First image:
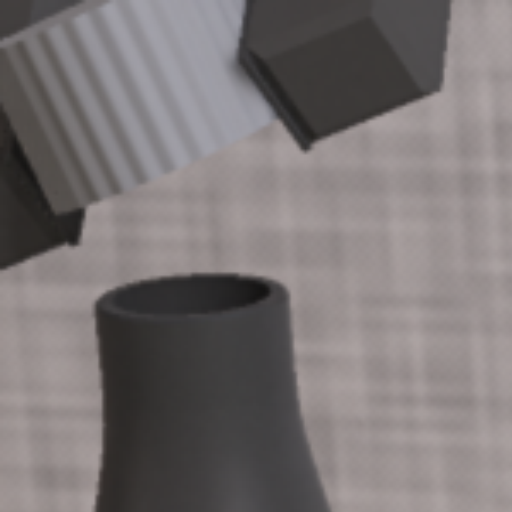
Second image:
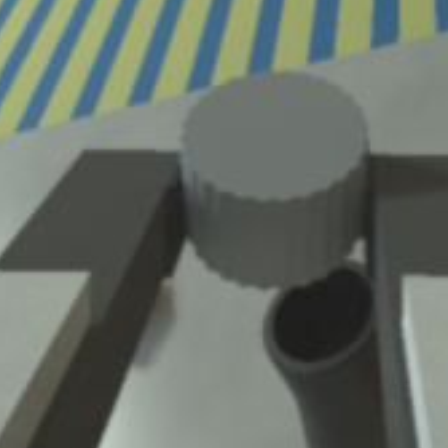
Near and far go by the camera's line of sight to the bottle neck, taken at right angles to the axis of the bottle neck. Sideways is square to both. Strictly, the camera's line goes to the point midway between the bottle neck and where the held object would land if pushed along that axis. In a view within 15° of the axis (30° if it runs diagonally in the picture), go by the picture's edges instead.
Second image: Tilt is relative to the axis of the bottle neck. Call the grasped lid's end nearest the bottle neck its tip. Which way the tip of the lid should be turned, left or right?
It should be turned to the right.
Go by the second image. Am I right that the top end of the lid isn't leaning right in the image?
No
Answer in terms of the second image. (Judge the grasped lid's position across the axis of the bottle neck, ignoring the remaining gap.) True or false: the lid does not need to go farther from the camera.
True
